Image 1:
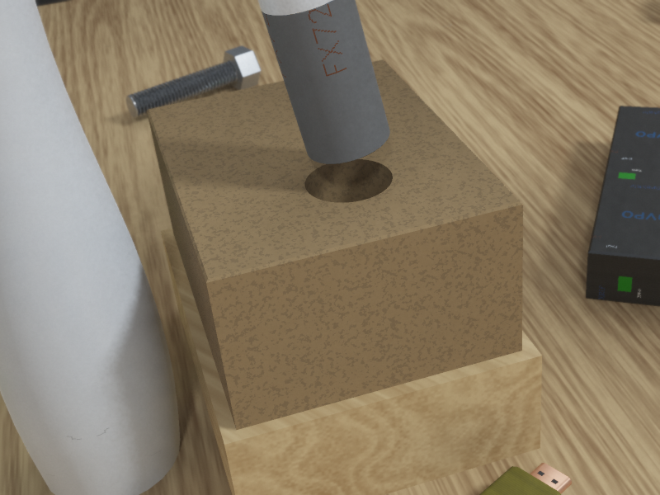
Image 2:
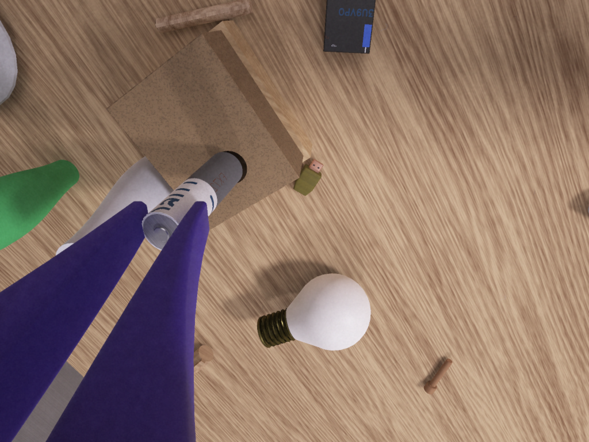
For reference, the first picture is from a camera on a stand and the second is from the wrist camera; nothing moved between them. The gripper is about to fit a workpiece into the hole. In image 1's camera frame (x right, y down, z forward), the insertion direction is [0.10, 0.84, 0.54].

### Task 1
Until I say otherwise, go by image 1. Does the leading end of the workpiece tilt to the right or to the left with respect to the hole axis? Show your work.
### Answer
Leading end at (348, 142)
30 mm back along its center line: (310, 11)
If it were straight, that would be at (335, 6)
The difference has a component of 25.4 px to the left
At about 5.07 px/mm, that's 25.4 / 5.07 = 5.0 mm
Its rear end leans asin(5.0 / 30) = 10° that way, so its leading end points to the right
Final answer: right
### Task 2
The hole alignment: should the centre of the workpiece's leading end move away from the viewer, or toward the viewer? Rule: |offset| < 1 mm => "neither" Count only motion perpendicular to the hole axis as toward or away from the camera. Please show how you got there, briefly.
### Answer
Image 1: leading end at (348, 142), hole at (348, 180)
Image 2: leading end at (226, 168), hole at (229, 167)
Let g be the gap along the axis, d the offset away from image 1's camera, and s the offset to the right in image 1
s ≈ 0.8 mm
In image 1 it looks 7.9 mm out along the axis: 0.87 g + 0.48 d = 7.9
In image 2 it looks -1.4 mm across the axis (right is positive): -0.8 d + 0.6 s = -1.4
Solving: g = 7.8 mm, d = 2.3 mm
Final answer: toward
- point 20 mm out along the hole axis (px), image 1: (339, 94)
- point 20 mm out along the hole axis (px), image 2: (220, 181)
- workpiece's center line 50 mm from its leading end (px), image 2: (180, 214)
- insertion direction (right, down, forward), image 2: [0.08, -0.46, 0.88]
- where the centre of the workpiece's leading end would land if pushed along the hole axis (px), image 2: (229, 163)
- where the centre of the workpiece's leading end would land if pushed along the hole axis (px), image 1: (351, 174)
